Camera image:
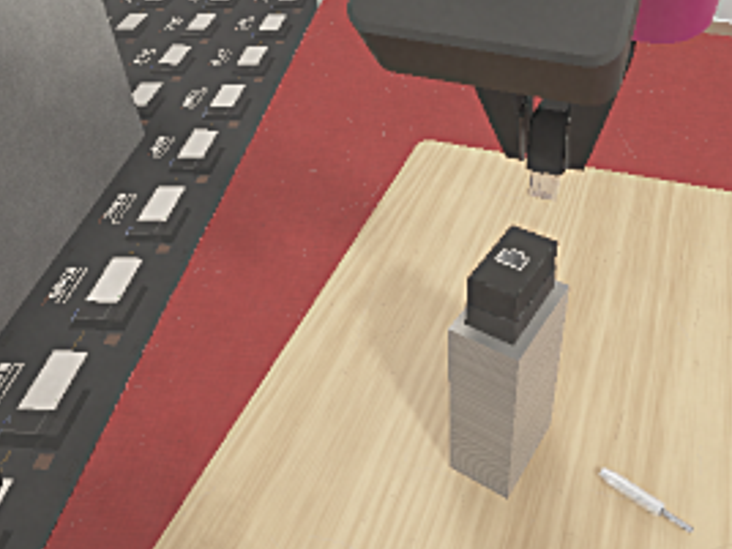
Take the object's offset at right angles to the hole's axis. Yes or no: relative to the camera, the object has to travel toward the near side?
No

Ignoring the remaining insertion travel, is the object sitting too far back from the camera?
No.

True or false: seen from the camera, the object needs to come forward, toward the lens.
False

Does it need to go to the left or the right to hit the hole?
left

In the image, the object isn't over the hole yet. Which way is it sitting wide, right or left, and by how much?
Right, 11.6 mm
